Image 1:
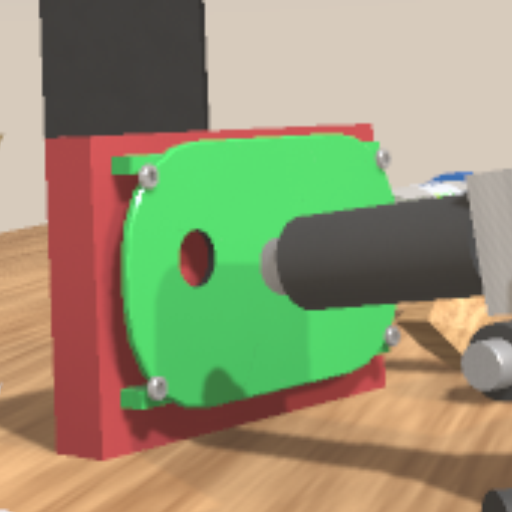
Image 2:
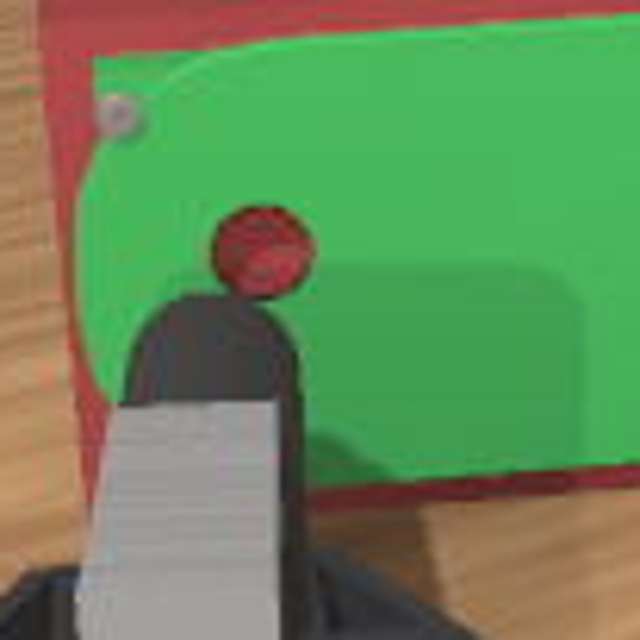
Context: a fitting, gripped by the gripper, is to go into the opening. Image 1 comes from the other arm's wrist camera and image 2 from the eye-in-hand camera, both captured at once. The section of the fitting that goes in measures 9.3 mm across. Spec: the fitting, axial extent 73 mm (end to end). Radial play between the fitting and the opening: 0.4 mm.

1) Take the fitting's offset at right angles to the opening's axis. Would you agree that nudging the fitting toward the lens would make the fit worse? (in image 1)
Yes
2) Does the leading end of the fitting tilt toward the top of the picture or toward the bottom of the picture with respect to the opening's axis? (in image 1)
Down
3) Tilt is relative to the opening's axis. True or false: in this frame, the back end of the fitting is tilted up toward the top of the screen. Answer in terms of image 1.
True
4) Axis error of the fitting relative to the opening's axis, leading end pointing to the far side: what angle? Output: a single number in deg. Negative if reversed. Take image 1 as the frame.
5
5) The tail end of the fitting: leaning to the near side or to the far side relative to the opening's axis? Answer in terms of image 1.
Near side
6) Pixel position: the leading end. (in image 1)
(277, 266)
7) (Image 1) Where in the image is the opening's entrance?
(197, 258)
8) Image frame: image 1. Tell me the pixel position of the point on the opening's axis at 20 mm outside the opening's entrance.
(291, 261)
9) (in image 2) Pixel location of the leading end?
(215, 353)
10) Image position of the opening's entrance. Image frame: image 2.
(261, 253)
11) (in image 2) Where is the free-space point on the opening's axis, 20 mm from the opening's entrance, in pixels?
(277, 340)
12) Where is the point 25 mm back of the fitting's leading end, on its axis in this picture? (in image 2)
(208, 454)
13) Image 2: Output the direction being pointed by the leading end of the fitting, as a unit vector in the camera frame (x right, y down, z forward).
[-0.01, -0.38, 0.92]
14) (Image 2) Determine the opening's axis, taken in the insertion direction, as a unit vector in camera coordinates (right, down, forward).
[-0.08, -0.49, 0.87]
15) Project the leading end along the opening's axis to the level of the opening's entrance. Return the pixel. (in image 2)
(203, 259)
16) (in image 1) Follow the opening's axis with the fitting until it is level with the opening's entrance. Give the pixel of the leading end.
(176, 262)
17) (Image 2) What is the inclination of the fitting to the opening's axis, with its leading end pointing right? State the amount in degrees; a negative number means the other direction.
3
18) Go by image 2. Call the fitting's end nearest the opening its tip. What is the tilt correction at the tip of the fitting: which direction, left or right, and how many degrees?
Left, 3°
